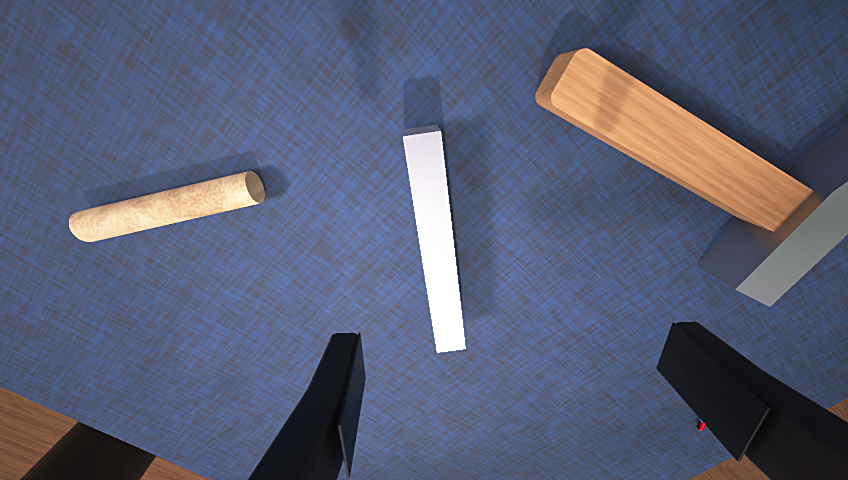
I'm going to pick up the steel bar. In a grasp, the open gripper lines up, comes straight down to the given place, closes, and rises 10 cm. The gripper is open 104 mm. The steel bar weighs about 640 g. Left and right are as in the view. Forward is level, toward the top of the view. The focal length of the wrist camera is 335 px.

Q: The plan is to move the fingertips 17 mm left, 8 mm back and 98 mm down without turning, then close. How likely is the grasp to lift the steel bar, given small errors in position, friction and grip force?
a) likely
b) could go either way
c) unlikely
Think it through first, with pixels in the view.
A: Open fingertips: [357, 251] and [524, 246]
Their height above the table: 14 mm
Way in: clear.
The fingers overlap it by 18 mm from their tips.
Width at the pads: 20 mm
Once gripped, the pads press on it head-on.
Weight: about 640 g
Center of mass: [436, 246], 3 mm horizontally from the middle of where it's gripped
The pads can hold that.
Answer: a

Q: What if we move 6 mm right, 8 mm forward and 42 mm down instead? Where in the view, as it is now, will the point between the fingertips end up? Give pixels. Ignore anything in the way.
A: [503, 270]

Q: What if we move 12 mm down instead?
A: [505, 327]

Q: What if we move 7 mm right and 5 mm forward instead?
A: [537, 338]

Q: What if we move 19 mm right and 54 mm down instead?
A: [523, 272]

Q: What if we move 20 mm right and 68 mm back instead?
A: [543, 472]

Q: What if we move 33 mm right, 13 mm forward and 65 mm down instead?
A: [546, 239]

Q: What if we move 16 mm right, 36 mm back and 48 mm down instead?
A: [511, 338]
